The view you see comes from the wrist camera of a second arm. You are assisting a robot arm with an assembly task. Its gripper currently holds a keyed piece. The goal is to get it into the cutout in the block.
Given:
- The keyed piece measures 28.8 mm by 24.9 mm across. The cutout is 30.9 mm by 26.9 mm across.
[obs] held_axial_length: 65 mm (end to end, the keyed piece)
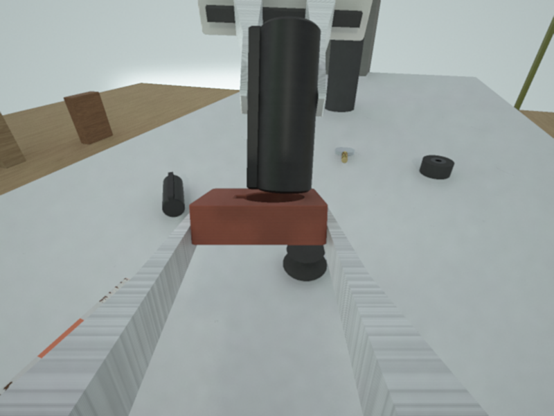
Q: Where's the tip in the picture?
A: (283, 189)

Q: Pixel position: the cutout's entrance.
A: (273, 196)

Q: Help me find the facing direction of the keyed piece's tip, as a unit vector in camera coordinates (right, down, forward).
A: [-0.03, 0.98, 0.21]

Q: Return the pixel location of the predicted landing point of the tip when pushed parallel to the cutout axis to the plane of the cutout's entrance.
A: (283, 196)

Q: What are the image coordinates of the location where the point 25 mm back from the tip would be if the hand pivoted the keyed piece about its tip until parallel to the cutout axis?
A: (283, 132)

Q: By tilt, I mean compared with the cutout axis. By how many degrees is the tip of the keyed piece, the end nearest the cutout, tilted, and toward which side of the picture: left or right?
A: 2° to the left

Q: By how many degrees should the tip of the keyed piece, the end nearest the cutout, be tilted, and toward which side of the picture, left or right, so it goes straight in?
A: 2° to the right

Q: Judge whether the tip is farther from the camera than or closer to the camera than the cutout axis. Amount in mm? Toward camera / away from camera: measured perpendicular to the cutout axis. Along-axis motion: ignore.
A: Can't tell exactly from this view: somewhere between 3.0 mm closer and 8.0 mm farther. I'd look again from closer, or from another side.
